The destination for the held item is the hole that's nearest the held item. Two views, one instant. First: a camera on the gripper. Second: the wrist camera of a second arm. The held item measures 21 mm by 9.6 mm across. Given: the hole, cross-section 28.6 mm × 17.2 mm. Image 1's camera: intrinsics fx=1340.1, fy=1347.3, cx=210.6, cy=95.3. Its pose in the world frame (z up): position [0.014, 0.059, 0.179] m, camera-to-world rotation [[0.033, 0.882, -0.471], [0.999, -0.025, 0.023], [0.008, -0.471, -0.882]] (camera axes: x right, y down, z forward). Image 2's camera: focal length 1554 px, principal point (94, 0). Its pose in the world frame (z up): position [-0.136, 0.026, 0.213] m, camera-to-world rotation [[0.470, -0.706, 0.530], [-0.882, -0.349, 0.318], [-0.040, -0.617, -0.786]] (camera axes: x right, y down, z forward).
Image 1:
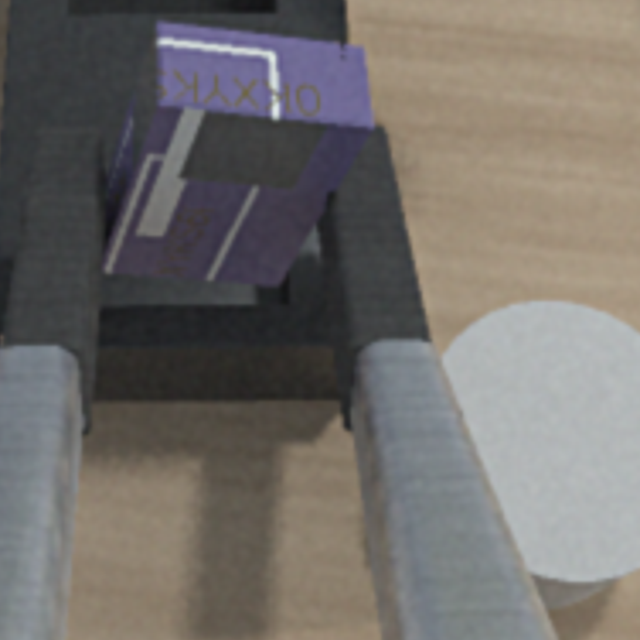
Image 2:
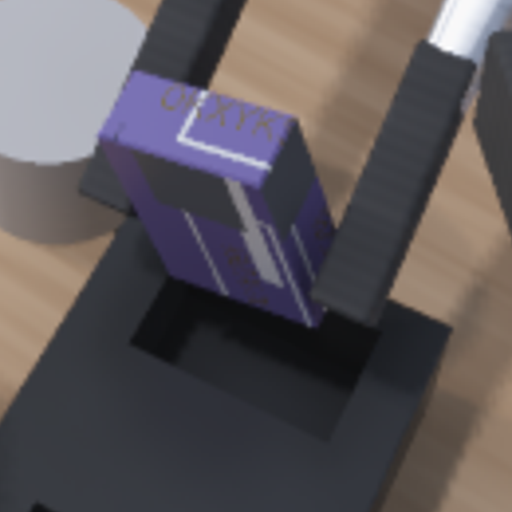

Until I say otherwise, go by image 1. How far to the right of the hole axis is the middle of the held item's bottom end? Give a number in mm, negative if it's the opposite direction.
+1.9

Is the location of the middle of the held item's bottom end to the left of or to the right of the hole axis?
Right

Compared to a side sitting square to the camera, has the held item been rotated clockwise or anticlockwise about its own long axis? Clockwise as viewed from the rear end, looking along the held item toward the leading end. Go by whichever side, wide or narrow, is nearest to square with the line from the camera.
Anticlockwise

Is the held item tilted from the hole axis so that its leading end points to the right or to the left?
Left

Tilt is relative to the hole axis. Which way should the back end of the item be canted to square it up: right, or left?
It should be canted left.

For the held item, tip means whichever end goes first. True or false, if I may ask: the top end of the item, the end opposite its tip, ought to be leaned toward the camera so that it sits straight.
True

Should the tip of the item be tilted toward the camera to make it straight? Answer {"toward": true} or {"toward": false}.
{"toward": false}

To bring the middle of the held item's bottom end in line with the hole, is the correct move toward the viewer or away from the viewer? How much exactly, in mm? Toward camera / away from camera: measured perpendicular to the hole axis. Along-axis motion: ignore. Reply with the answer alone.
Away, 4.5 mm

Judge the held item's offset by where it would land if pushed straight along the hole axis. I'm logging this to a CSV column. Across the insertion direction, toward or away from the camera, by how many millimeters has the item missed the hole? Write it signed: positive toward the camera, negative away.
4.5
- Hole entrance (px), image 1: (172, 238)
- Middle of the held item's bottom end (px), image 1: (188, 243)
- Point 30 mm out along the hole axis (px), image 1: (167, 129)
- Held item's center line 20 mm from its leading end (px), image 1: (229, 153)
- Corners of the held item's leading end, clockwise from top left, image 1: (99, 199), (272, 214), (277, 287), (97, 273)
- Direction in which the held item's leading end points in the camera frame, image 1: [-0.23, 0.56, 0.80]
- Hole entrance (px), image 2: (254, 338)
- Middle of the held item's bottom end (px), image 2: (258, 270)
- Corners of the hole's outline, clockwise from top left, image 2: (187, 241), (382, 332), (328, 443), (127, 343)
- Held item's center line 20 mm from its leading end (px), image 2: (223, 191)
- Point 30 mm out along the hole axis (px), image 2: (265, 223)
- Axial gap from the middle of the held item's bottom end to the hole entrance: 9.4 mm
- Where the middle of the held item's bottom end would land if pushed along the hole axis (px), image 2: (255, 304)
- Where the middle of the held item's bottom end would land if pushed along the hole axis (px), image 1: (188, 272)
